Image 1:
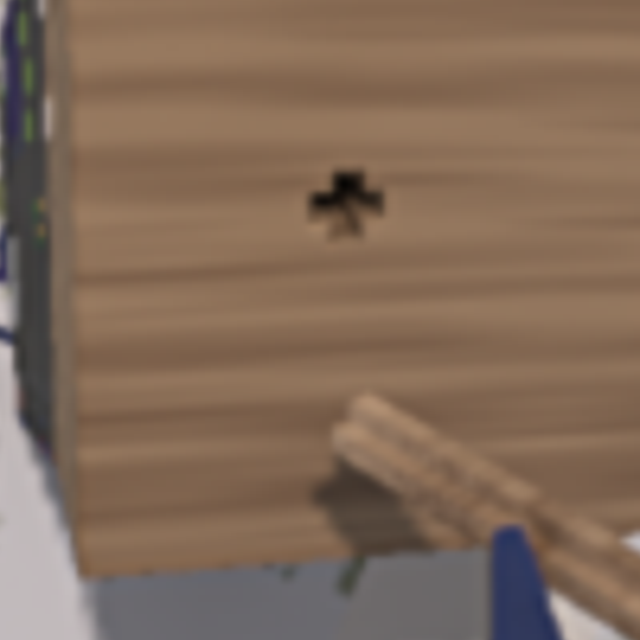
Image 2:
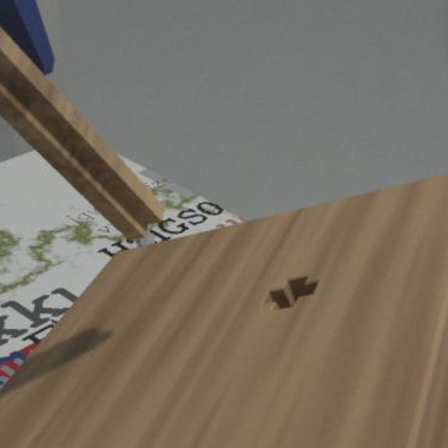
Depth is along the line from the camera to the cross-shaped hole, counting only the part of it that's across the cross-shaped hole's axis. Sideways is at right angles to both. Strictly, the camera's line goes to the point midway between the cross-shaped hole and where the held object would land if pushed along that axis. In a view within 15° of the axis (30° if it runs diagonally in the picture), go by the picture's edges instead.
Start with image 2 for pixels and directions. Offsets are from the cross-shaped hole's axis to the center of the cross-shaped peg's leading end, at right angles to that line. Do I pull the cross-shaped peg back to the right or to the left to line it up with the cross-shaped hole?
right
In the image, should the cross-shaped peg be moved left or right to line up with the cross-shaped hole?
Right
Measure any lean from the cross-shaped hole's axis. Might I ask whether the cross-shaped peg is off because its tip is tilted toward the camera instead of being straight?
No
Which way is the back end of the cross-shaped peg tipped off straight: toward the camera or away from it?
The back end is tipped toward the camera.
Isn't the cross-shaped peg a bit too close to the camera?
No
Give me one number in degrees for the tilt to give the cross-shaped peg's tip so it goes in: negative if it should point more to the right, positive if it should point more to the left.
+10.8°
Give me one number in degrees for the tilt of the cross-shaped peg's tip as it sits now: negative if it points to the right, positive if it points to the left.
-10.8°
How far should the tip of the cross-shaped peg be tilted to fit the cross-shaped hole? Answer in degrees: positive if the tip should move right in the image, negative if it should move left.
-10.8°
